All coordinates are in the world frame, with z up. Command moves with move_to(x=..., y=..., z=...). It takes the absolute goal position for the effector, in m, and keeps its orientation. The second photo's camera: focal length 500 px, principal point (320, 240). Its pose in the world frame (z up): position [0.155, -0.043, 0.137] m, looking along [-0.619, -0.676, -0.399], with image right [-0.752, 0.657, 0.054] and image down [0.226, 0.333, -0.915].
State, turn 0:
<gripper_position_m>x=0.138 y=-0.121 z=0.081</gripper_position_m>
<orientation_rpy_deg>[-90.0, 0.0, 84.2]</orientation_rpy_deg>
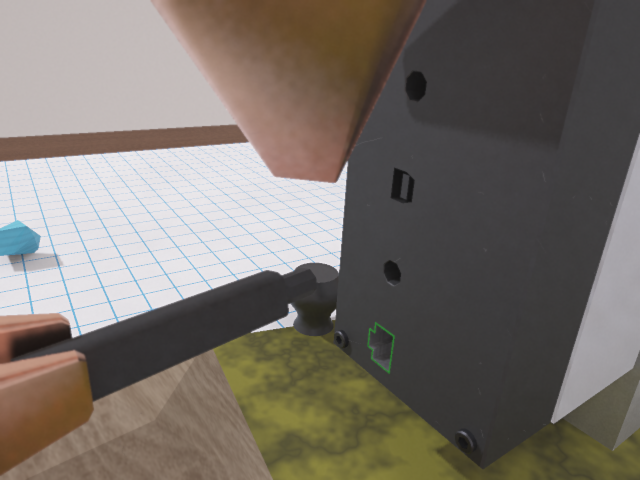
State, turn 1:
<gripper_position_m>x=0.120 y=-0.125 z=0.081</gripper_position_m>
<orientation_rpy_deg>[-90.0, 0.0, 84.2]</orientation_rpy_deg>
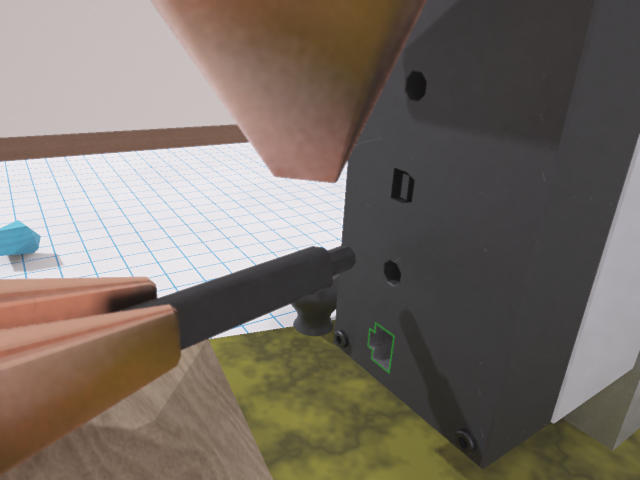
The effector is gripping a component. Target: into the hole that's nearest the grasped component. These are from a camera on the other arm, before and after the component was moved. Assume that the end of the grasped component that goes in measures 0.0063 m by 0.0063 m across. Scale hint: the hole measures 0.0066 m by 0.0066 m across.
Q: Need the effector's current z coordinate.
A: 0.081
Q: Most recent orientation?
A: [-90.0, 0.0, 84.2]
